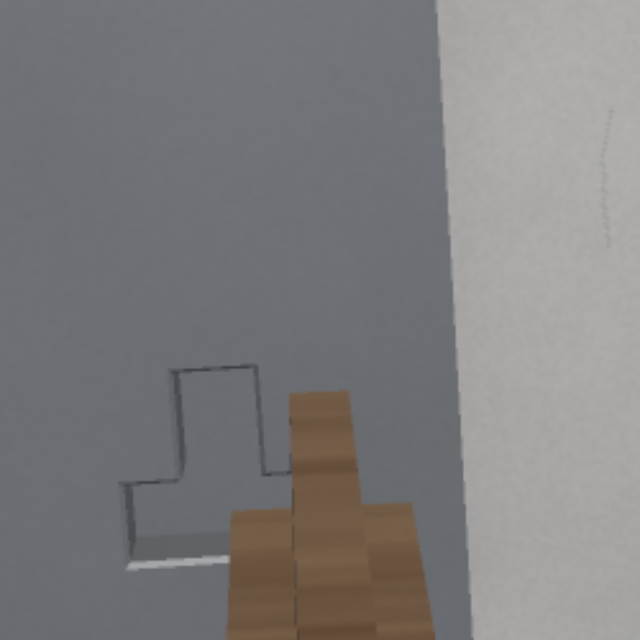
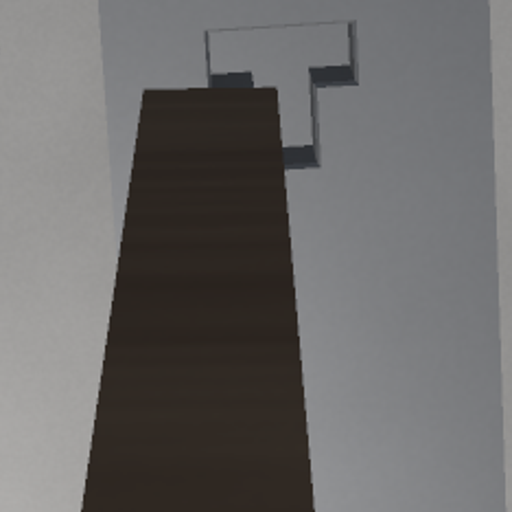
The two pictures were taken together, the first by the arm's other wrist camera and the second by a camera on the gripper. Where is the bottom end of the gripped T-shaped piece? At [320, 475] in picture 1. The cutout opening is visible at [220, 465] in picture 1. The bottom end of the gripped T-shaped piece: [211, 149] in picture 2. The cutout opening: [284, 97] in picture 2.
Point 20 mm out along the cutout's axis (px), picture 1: [201, 589]
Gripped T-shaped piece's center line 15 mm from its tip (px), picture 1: [327, 571]
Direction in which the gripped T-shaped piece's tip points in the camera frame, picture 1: [-0.07, -0.14, 0.99]
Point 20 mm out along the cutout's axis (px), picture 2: [302, 184]
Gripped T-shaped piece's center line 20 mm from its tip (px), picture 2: [209, 250]
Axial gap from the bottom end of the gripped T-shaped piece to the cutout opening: 7.3 mm
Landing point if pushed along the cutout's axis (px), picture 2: [209, 119]
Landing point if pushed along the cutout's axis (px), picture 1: [321, 436]
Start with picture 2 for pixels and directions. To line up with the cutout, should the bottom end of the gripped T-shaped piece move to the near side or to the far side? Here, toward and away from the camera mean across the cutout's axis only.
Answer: Near side
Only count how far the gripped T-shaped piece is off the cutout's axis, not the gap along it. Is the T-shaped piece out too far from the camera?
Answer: Yes
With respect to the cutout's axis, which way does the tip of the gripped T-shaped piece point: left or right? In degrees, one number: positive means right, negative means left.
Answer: 2.2
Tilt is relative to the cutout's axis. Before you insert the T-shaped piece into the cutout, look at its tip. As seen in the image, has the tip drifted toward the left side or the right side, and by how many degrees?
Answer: The right side, 2.2 degrees
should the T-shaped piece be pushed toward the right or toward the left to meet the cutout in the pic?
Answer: toward the right
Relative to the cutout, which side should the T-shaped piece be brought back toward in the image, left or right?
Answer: Right
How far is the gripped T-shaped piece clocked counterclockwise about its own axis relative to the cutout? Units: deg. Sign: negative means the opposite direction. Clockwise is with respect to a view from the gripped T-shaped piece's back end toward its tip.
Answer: -2.3
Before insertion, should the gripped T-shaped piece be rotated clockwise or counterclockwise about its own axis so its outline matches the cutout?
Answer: Counterclockwise
